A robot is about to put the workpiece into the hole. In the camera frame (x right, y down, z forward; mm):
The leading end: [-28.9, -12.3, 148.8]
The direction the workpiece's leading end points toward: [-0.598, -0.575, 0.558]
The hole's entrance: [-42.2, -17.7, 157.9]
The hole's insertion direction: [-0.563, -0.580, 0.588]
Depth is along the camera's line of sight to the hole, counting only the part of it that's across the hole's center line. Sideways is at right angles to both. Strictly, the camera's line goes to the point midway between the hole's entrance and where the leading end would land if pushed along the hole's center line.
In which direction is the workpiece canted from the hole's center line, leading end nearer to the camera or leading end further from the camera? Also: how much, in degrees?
2 degrees nearer
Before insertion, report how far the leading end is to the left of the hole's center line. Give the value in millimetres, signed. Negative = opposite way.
-5.8
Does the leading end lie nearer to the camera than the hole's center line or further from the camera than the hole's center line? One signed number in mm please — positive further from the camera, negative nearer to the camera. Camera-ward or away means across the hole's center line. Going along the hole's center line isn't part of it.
-0.5
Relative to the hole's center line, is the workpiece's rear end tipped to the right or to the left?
right
